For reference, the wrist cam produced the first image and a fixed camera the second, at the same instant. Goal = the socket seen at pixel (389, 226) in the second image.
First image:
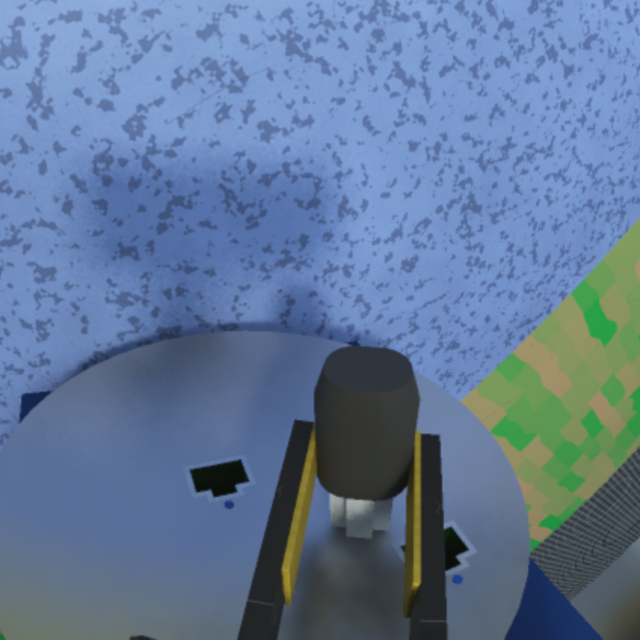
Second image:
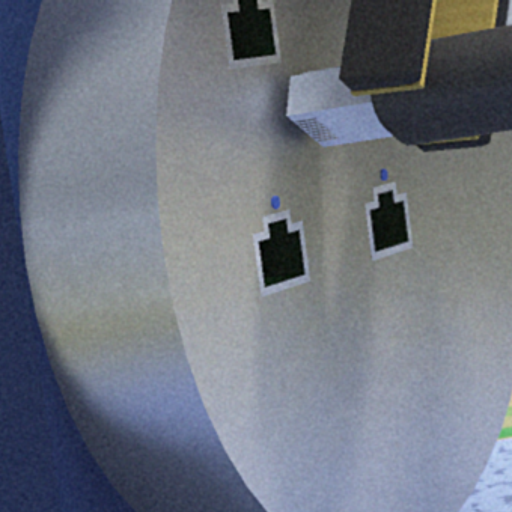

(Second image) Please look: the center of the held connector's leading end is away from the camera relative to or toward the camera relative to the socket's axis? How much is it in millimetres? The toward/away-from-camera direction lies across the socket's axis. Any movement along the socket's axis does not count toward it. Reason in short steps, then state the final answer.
The second image: tip at x=305, y=112, socket at x=389, y=226
The first image: tip at x=361, y=515, socket at x=219, y=475
Let g be the gap along the axis, d the offset away from the second image's camera, and s the offset downward in the second image
s ≈ -19.3 mm
In the second image it looks -11.3 mm out along the axis: 0.88 g + 0.48 d + 0.02 s = -11.3
In the first image it looks 26.4 mm across the axis (right is positive): -1.0 d - 0.04 s = 26.4
Solving: g = 1.6 mm, d = -25.6 mm
Answer: toward, 25.6 mm
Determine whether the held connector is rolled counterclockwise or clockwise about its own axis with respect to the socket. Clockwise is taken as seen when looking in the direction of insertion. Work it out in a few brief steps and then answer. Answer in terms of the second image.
Across its tip, its midline runs from x=303, y=138 to x=308, y=86
Matched to the socket, that would run from x=310, y=140 to x=301, y=83
So it's rolled about 30° clockwise
Answer: clockwise
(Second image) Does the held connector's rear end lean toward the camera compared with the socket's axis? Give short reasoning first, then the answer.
Tip at x=305, y=112
30 mm back along its center line: x=487, y=82
If it were straight, that would be at x=483, y=90
The difference has a component of 4.3 px away from the camera
At about 3.03 px/mm, that's 4.3 / 3.03 = 1.4 mm
Its rear end leans asin(1.4 / 30) = 3° that way, so its tip points toward the camera
Answer: no
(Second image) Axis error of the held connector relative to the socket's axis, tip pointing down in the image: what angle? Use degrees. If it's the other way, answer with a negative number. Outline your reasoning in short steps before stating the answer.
Tip at x=305, y=112
30 mm back along its center line: x=487, y=82
If it were straight, that would be at x=483, y=90
The difference has a component of 7.6 px up in the image
At about 6.97 px/mm, that's 7.6 / 6.97 = 1.1 mm
Its rear end leans asin(1.1 / 30) = 2° that way, so its tip points down in the image
Answer: 2
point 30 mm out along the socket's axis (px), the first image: x=203, y=374
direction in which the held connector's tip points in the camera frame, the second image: [-0.84, 0.07, 0.54]
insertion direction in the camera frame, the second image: [-0.81, 0.03, 0.58]
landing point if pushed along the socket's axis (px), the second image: x=297, y=113
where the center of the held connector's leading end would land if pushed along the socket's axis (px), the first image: x=360, y=519
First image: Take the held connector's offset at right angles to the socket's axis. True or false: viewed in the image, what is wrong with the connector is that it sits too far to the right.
True
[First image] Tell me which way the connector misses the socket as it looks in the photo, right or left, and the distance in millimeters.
Right, 29.3 millimeters
